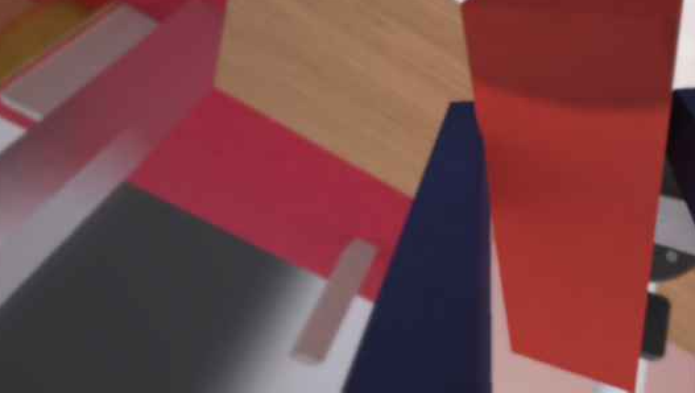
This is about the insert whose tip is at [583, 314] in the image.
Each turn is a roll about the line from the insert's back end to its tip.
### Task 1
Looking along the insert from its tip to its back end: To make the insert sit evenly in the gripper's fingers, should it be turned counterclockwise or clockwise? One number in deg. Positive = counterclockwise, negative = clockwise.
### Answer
-22
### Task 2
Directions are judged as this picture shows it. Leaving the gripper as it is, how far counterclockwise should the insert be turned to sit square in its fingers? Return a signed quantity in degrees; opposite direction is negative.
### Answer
22
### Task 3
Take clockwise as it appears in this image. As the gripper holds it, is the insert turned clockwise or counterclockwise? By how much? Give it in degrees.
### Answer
22° clockwise
